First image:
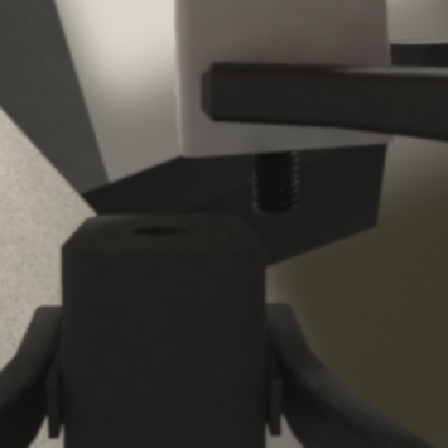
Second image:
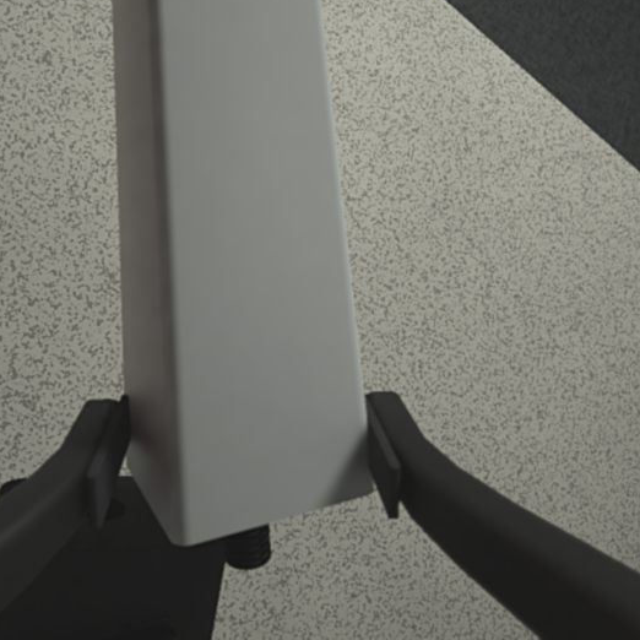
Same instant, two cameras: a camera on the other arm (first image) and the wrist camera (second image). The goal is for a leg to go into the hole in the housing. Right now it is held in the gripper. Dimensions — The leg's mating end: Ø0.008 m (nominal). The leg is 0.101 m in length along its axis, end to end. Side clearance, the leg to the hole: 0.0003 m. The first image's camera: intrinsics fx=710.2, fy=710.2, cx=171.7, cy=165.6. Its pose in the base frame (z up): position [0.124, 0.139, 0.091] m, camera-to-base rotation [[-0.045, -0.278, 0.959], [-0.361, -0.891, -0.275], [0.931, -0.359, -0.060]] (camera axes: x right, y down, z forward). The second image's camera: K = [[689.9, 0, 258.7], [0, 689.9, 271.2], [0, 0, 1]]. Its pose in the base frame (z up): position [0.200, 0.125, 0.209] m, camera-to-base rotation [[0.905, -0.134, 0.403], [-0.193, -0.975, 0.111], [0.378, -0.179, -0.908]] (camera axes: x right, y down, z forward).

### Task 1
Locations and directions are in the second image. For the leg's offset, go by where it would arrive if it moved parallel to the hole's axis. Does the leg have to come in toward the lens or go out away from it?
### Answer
out

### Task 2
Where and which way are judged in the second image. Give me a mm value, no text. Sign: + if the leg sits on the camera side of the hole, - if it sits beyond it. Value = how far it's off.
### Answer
11

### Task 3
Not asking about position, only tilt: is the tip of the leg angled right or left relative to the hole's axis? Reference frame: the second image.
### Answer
right

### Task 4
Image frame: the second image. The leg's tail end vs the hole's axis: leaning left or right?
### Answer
left

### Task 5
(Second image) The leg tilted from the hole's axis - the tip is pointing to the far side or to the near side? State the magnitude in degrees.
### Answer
far side, 0.9 deg
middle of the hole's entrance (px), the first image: (160, 231)
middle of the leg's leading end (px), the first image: (276, 208)
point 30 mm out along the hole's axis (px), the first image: (158, 18)
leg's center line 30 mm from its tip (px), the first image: (269, 30)
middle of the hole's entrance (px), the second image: (102, 507)
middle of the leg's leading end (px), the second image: (247, 557)
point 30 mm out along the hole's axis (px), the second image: (127, 344)
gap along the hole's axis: 1 mm
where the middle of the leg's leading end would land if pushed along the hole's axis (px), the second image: (246, 562)
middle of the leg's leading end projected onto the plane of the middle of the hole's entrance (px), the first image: (276, 214)

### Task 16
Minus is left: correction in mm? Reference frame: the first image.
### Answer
-18 mm

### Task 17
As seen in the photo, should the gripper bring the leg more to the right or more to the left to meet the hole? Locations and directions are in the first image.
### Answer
It should bring it more to the left.
